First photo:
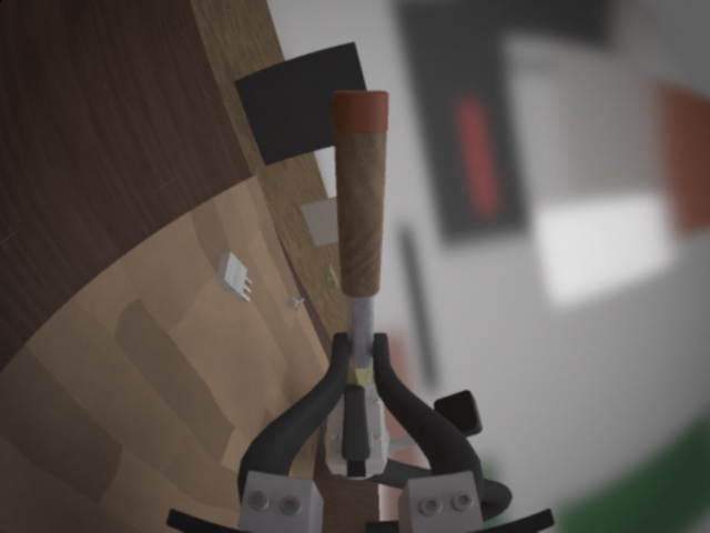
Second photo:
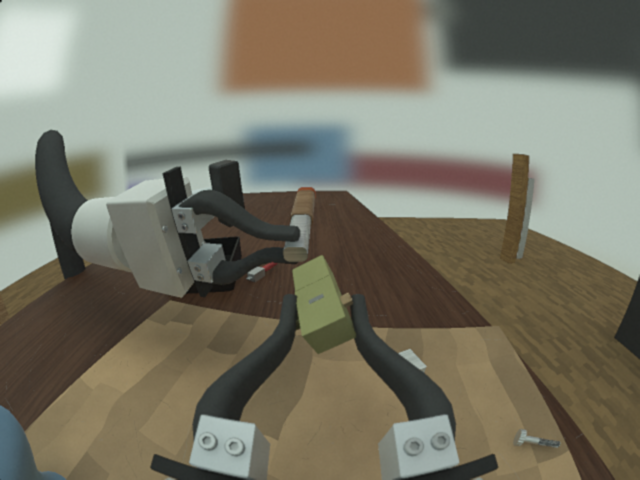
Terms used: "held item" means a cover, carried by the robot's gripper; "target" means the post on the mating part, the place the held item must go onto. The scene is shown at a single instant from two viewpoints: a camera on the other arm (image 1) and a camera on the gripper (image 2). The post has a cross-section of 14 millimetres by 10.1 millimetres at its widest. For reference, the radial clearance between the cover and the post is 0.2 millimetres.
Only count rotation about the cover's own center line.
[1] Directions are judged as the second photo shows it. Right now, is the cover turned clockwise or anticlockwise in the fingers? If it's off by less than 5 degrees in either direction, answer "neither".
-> Anticlockwise
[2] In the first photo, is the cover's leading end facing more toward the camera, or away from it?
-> Toward
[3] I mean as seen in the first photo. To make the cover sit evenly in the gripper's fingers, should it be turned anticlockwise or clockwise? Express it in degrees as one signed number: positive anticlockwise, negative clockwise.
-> 25
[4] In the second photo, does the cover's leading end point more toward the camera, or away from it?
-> Away
